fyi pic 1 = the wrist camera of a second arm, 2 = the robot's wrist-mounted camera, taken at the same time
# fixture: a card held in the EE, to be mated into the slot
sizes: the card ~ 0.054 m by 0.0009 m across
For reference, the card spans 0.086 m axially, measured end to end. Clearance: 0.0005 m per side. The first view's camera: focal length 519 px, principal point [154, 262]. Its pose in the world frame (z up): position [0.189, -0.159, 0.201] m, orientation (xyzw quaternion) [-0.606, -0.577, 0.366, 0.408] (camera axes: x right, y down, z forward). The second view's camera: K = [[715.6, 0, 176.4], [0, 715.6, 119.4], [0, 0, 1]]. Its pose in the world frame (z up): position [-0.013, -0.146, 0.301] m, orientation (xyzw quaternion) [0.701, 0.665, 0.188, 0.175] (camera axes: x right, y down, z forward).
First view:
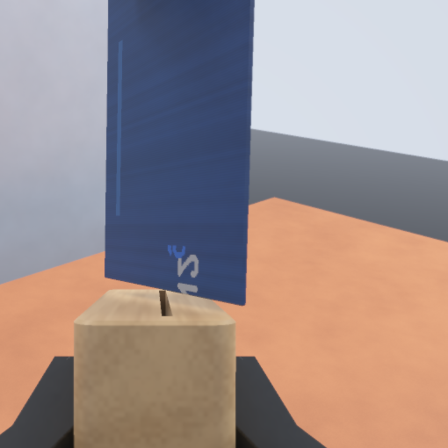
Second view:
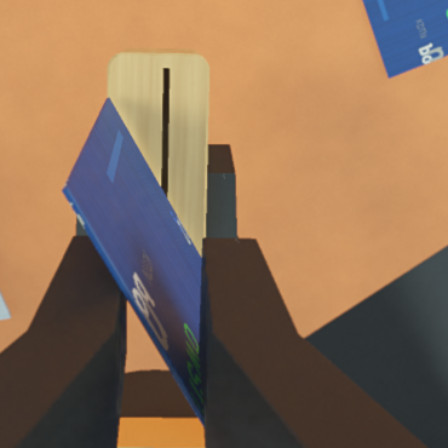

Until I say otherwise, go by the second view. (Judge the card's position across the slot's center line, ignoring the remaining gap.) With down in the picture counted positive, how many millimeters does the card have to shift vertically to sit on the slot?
-3 mm

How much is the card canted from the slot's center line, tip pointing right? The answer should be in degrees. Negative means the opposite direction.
-1.1

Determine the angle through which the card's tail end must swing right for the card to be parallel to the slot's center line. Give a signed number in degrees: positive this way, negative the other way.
-1.1

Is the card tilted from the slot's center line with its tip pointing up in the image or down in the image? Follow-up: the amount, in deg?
2.0 degrees up

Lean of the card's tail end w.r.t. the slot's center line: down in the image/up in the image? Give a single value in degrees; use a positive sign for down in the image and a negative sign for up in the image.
2.0

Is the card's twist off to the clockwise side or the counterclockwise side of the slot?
counterclockwise

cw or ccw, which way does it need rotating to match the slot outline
cw

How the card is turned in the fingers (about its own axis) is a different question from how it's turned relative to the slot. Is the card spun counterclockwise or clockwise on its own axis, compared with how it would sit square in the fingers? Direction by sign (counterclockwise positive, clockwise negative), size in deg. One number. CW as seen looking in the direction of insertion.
29.9
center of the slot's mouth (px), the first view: [164, 300]
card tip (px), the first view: [160, 288]
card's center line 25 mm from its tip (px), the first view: [162, 168]
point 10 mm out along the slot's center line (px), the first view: [164, 253]
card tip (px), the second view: [160, 190]
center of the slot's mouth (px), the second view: [164, 175]
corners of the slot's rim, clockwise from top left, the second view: [162, 70], [170, 70], [166, 276], [159, 276]
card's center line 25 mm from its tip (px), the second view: [161, 220]
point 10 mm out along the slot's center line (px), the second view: [164, 183]
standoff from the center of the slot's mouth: 3 mm
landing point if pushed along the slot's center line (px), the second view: [160, 187]
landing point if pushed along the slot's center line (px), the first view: [160, 301]

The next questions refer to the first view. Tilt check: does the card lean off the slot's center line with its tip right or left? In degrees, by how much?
1.1 degrees left

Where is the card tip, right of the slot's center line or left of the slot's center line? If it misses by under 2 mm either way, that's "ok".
ok
